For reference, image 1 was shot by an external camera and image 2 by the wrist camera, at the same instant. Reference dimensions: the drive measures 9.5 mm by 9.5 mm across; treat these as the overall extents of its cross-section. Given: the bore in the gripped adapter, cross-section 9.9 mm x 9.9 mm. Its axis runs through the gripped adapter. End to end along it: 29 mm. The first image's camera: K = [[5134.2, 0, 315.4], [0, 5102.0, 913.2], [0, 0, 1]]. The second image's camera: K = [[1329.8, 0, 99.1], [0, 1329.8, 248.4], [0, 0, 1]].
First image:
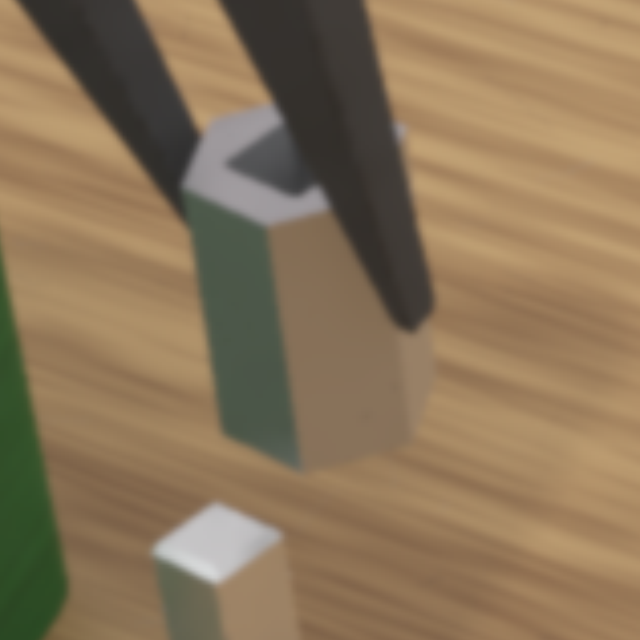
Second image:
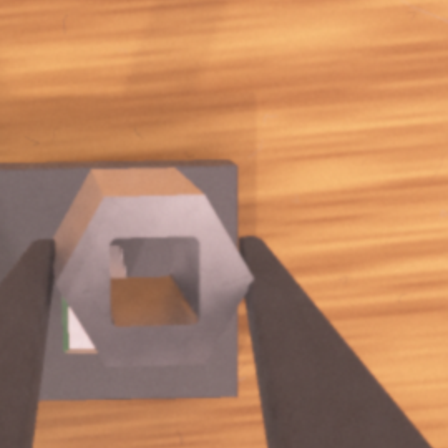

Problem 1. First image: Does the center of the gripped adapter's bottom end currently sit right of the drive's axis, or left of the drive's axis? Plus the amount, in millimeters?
right, 13 mm
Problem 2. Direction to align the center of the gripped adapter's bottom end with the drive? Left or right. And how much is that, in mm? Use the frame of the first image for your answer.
left, 13 mm
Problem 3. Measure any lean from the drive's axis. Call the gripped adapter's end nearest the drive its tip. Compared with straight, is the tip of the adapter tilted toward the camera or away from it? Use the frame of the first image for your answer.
The tip is tilted 3° away from the camera.
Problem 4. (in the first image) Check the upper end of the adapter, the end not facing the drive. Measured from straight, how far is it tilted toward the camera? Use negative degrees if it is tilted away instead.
3°
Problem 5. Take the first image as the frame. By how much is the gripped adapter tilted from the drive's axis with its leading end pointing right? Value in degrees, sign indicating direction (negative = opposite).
-1
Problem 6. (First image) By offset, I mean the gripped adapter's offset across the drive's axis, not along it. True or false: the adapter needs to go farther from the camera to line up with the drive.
False
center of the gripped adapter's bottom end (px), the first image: [329, 407]
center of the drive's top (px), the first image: [215, 535]
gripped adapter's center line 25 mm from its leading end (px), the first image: [299, 195]
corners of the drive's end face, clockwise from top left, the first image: [158, 542], [215, 501], [272, 528], [216, 569]
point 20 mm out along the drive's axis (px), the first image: [185, 366]
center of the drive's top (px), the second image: [96, 321]
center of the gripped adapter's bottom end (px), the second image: [133, 240]
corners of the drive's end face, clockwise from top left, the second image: [67, 294], [124, 293], [125, 348], [68, 349]
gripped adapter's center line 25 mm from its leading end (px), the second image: [151, 274]
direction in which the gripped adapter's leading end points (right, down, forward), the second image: [-0.05, -0.16, 0.99]
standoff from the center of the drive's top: 10 mm
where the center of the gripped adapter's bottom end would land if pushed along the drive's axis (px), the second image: [131, 230]
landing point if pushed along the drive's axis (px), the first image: [342, 487]
